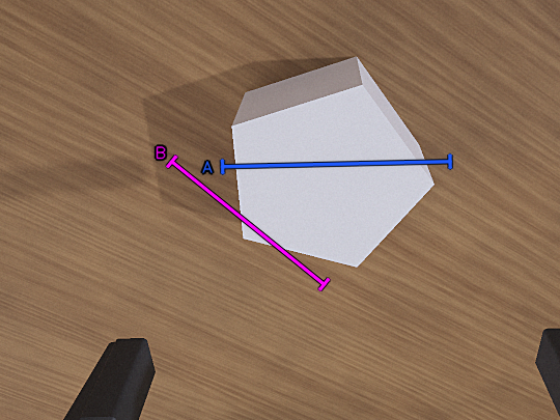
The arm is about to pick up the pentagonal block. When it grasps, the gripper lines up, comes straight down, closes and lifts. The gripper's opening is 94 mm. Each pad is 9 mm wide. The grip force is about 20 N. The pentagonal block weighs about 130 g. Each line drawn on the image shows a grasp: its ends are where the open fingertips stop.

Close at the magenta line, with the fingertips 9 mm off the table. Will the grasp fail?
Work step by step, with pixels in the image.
Open fingertips: [171, 161] and [324, 284]
Way in: clear.
Between the pads: nothing. They close 4 mm to the side of it.
Answer: Yes.
